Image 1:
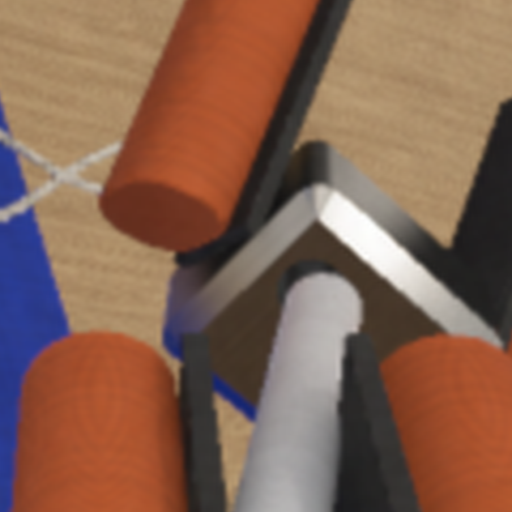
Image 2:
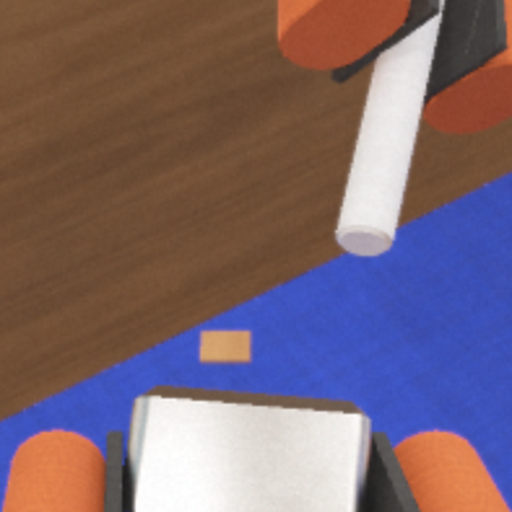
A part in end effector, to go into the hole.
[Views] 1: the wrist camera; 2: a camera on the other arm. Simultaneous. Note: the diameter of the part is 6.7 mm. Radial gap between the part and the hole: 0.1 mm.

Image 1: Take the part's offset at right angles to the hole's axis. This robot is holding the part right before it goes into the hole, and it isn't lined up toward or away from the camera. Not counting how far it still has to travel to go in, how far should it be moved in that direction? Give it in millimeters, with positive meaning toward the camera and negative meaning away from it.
-7.1 mm
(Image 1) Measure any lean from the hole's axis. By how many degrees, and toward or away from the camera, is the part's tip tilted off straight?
4 degrees, away from the camera.
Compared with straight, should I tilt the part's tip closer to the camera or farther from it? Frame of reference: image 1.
Closer to the camera.
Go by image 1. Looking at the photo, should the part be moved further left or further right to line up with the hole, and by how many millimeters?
Further left, 1.0 mm
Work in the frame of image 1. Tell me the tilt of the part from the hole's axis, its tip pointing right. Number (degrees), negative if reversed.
5
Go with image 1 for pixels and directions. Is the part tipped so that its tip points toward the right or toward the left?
Its tip points toward the right.
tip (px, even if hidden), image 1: x=323, y=307
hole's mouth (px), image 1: x=311, y=290
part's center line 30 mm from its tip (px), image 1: x=294, y=451
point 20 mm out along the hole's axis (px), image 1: x=315, y=379
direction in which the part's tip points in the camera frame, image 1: [0.21, -0.39, 0.90]
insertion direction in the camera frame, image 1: [0.12, -0.44, 0.89]
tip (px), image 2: x=362, y=244
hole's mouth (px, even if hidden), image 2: x=306, y=414
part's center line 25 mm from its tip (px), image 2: x=401, y=69
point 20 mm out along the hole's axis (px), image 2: x=322, y=265
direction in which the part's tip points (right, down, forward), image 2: [-0.26, 0.94, -0.24]
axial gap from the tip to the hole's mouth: 20.2 mm
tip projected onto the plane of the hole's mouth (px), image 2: x=347, y=401
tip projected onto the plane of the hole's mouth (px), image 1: x=318, y=223
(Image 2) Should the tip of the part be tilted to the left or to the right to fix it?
The tip should be tilted to the right.
